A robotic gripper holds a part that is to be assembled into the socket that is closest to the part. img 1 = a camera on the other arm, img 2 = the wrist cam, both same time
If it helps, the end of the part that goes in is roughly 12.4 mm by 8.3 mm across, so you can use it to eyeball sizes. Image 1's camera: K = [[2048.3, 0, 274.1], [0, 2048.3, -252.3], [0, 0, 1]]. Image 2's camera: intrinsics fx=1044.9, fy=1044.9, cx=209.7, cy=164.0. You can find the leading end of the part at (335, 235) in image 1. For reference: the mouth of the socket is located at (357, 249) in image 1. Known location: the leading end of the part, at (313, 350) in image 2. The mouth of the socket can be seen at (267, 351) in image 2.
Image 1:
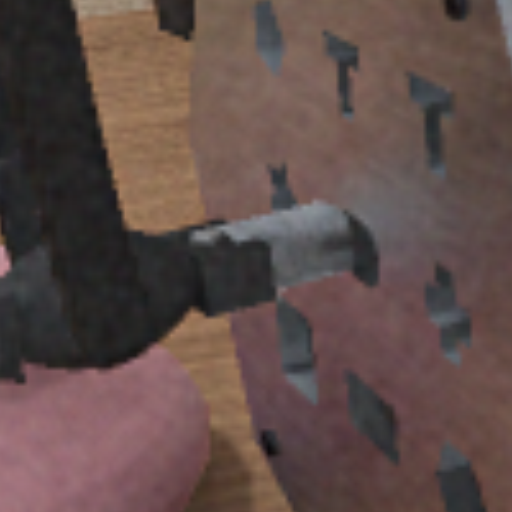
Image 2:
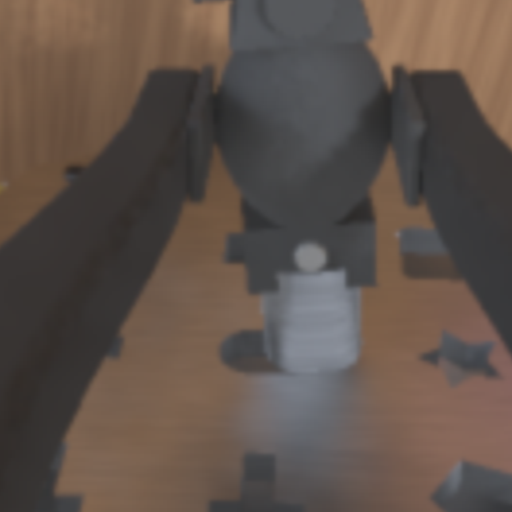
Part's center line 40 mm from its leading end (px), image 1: (48, 309)
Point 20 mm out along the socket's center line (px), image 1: (214, 284)
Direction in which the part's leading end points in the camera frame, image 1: [0.90, -0.13, 0.42]
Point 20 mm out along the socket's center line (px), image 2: (265, 225)
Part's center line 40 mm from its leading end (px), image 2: (300, 74)
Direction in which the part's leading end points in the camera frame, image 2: [0.09, 0.85, 0.52]
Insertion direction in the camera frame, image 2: [0.04, 0.85, 0.52]
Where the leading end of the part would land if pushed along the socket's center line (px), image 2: (313, 353)
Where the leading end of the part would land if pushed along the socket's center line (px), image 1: (338, 234)
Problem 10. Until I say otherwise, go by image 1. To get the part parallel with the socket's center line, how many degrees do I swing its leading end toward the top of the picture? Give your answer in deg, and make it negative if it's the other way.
-0.8
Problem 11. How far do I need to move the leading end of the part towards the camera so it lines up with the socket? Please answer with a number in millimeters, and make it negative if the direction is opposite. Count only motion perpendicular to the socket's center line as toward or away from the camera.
5.6
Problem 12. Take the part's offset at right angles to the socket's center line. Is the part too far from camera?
Yes
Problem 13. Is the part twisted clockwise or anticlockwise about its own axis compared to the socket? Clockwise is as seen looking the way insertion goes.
Anticlockwise
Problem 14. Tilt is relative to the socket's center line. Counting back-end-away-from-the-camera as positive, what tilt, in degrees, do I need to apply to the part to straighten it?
2.9 degrees
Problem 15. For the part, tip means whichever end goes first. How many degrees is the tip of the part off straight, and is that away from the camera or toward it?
2.9°, away from the camera
